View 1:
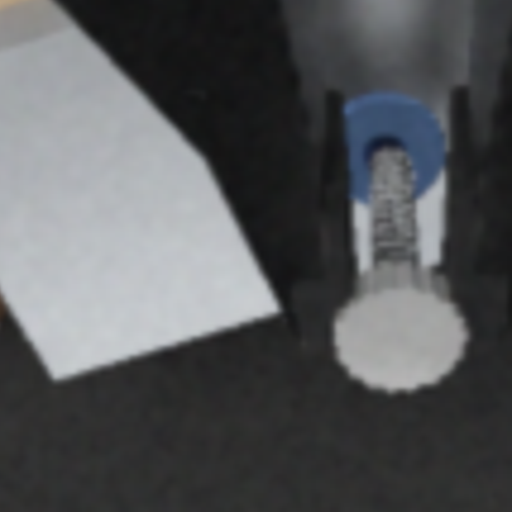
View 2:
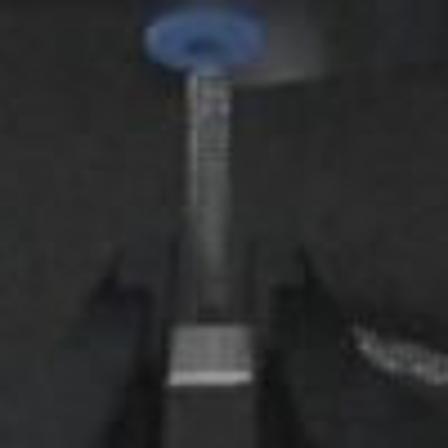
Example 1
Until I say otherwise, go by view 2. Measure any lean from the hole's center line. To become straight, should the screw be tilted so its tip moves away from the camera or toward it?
It should be tilted so its tip moves away from the camera.
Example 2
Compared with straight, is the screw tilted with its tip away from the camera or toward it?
It's tilted with its tip toward the camera.
